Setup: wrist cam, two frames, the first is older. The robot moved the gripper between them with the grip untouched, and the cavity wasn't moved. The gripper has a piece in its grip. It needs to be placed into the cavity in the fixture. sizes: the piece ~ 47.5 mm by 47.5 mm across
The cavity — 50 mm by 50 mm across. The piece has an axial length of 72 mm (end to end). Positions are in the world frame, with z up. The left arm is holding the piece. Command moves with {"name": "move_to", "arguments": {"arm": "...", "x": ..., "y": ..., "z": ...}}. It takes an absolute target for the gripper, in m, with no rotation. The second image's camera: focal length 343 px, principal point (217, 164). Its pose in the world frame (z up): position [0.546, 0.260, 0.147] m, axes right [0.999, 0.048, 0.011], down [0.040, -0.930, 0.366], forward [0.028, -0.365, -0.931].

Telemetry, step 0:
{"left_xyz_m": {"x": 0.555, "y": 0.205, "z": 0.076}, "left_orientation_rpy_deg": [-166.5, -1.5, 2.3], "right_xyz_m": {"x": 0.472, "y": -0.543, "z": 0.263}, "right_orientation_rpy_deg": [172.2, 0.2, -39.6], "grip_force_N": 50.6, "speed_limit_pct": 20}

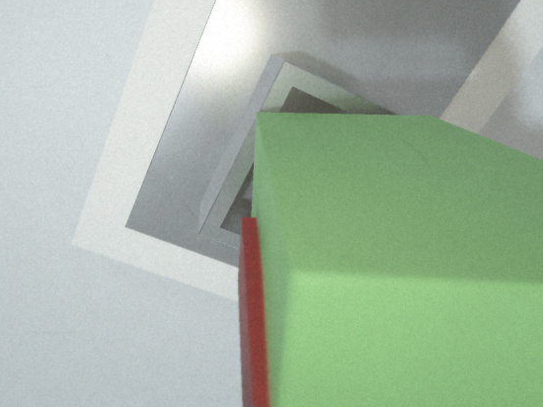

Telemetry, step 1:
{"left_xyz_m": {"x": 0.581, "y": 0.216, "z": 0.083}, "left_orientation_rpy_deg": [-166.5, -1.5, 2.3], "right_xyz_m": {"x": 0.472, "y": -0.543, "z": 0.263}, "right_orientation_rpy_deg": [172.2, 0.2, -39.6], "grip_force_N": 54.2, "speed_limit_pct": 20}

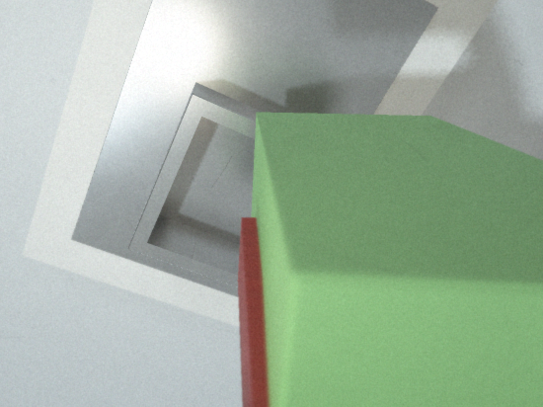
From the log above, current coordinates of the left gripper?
{"x": 0.581, "y": 0.216, "z": 0.083}

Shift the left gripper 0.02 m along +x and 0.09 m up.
{"name": "move_to", "arguments": {"arm": "left", "x": 0.601, "y": 0.216, "z": 0.173}}
